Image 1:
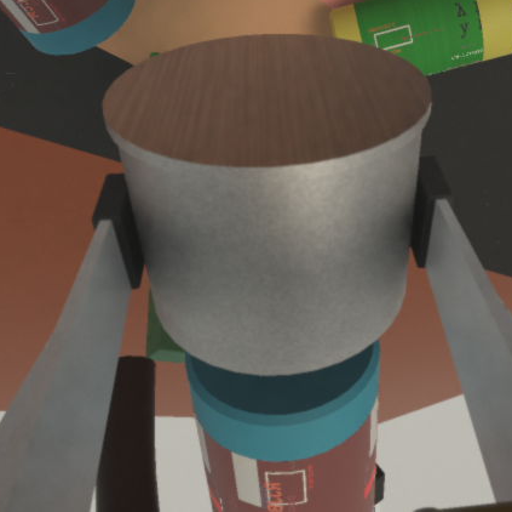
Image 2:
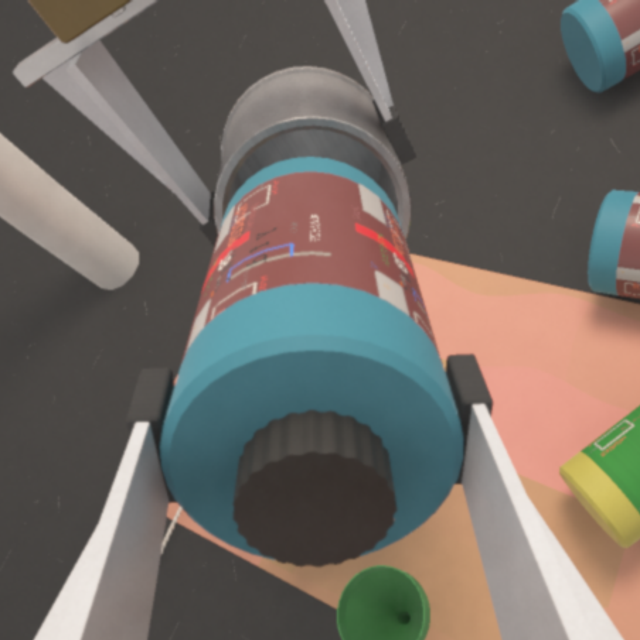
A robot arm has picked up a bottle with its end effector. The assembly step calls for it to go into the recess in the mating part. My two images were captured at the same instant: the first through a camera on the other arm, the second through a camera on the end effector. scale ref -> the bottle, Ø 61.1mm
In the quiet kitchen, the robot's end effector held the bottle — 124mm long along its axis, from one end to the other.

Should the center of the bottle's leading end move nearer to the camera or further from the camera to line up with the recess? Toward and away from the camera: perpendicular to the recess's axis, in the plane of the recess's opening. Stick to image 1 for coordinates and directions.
Further

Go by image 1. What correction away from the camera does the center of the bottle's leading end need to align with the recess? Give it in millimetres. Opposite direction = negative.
+1.9

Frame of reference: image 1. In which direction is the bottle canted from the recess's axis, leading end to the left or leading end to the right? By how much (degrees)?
1° left

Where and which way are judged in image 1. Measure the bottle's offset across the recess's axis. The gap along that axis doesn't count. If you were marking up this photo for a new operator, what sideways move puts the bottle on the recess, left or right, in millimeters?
Right, 0.7 mm

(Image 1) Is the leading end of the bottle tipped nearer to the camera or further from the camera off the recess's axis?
Further

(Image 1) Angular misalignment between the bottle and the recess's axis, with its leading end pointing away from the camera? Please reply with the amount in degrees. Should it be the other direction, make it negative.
+4
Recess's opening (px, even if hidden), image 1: (281, 274)
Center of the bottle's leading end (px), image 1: (282, 339)
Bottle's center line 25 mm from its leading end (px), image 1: (287, 394)
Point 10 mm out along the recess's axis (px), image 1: (282, 298)
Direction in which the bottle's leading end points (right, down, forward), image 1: [-0.02, -0.88, -0.48]
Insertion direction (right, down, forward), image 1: [0.00, -0.84, -0.54]
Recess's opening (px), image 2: (314, 217)
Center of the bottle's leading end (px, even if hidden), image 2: (312, 246)
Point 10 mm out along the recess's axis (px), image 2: (315, 229)
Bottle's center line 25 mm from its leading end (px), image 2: (313, 279)
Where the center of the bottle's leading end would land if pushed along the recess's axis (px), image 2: (310, 214)
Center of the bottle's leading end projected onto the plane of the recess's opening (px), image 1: (279, 278)

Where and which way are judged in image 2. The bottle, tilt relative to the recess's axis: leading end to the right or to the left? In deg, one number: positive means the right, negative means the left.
+1

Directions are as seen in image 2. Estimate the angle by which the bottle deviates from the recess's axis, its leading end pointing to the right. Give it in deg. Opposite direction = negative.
+1
